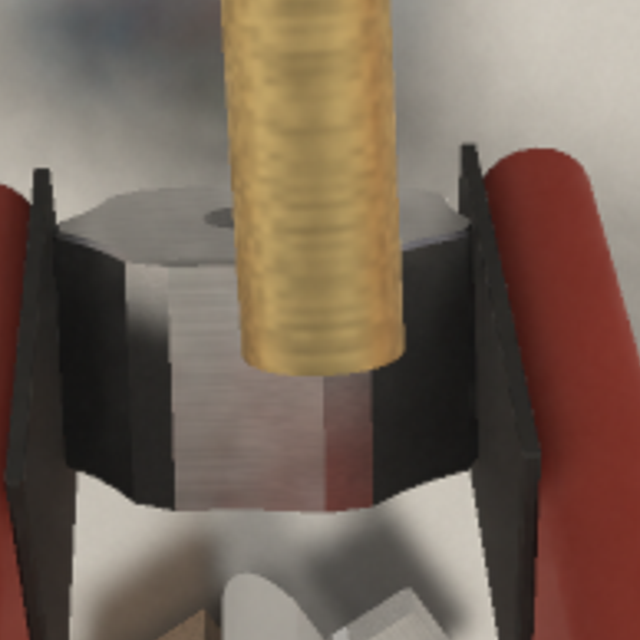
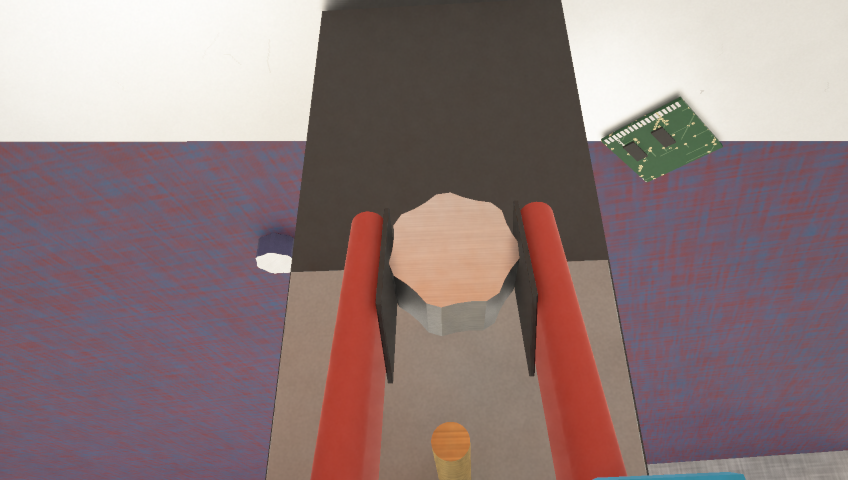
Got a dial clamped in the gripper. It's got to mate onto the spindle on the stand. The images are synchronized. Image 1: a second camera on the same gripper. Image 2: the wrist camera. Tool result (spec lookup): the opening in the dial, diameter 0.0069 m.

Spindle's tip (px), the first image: (322, 350)
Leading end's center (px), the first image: (265, 216)
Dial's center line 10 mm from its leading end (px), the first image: (269, 393)
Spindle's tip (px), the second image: (450, 441)
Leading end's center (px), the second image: (453, 281)
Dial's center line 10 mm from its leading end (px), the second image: (453, 256)
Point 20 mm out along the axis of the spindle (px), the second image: (445, 403)
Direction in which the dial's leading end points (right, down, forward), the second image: [0.02, 0.51, 0.86]
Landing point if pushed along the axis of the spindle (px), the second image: (453, 284)
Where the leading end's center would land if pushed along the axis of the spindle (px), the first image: (263, 189)
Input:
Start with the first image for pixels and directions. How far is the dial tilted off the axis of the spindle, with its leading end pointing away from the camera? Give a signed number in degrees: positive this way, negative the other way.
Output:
2
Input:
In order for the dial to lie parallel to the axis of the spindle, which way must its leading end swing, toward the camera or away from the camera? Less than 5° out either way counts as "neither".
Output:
neither
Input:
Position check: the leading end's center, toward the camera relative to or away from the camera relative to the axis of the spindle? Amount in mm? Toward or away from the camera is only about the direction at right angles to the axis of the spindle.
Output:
Away, 29.9 mm
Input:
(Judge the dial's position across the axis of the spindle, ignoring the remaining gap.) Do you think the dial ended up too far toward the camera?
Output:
No
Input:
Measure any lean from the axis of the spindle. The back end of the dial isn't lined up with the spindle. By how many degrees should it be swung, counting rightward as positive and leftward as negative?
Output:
+2°
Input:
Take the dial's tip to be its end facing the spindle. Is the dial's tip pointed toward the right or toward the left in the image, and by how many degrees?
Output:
Toward the right, 2°
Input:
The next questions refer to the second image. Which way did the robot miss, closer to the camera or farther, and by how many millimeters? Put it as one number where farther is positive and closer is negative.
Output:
+29.8 mm
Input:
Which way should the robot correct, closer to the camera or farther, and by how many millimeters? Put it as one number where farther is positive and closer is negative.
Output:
-29.8 mm
